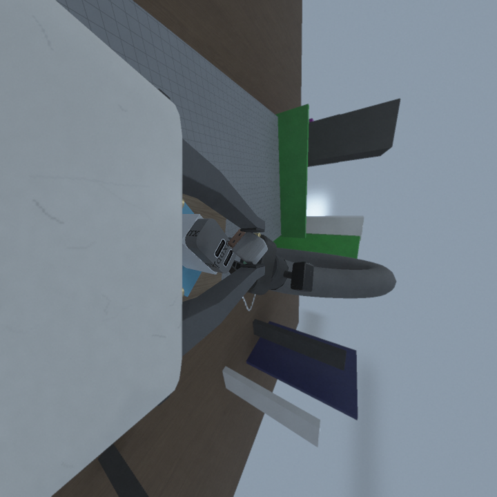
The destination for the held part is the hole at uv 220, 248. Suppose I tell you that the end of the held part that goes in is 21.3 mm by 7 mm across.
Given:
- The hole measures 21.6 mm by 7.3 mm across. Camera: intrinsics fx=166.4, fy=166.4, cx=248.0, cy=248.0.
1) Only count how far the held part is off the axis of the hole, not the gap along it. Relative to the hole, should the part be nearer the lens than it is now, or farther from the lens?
Farther

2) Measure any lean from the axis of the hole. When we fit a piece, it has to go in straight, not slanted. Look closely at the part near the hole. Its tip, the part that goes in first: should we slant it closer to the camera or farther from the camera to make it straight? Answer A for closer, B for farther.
A

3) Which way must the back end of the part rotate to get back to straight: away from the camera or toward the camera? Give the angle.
Away from the camera, 6.3°

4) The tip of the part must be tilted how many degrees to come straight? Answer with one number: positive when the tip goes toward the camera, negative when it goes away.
+6.3°

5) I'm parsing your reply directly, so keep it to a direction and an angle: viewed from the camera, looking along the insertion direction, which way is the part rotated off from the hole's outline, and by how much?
counterclockwise 9.7°

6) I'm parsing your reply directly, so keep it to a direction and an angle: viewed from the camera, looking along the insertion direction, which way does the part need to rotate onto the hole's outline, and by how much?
clockwise 9.7°

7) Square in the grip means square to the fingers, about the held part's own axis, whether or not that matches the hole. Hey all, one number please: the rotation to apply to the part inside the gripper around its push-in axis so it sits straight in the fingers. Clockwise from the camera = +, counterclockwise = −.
-28.1°

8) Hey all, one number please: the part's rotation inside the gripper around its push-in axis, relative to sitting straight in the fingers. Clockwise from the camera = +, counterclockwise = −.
28.1°

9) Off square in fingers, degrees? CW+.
+28.1°

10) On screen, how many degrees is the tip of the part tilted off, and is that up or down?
24.8°, up

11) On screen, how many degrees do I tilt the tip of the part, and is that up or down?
24.8°, down

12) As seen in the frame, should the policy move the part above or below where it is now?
Below
